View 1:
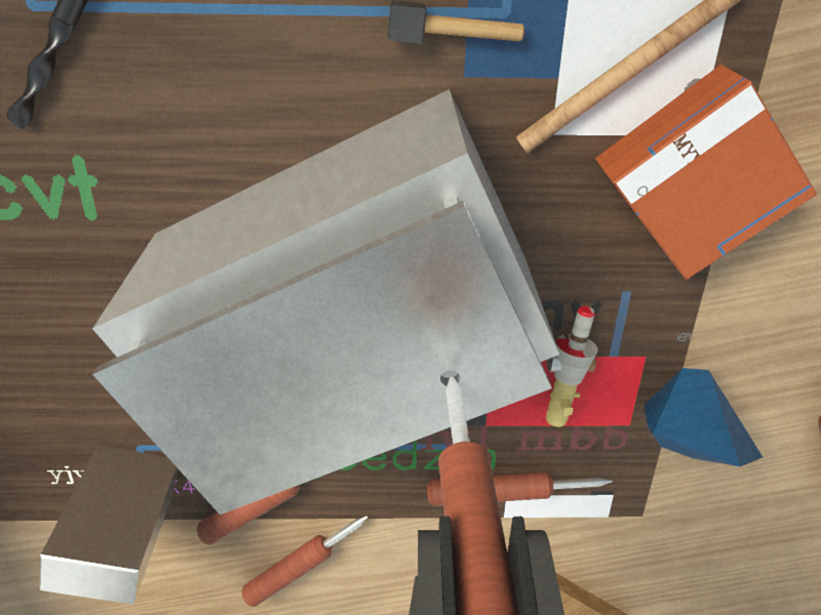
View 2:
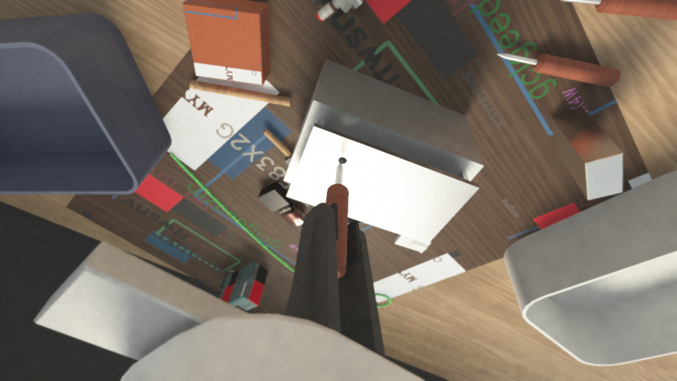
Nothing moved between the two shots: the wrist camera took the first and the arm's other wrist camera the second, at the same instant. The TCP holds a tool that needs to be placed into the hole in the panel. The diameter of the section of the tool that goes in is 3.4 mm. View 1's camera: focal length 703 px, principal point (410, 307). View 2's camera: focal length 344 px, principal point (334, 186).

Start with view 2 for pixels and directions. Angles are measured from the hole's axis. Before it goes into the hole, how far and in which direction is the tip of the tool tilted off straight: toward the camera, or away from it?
4.8° away from the camera
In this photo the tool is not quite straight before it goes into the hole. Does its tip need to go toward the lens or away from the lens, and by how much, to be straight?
Toward the lens, 4.8°
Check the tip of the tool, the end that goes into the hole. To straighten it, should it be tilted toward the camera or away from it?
Toward the camera
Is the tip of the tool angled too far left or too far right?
Too far left
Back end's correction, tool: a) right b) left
b
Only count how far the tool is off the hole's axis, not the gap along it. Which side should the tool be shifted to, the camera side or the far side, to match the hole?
The camera side, 1 mm.
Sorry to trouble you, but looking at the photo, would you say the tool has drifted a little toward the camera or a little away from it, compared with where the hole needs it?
away
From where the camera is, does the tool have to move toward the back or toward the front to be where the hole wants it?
front
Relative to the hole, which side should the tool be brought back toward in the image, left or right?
Right
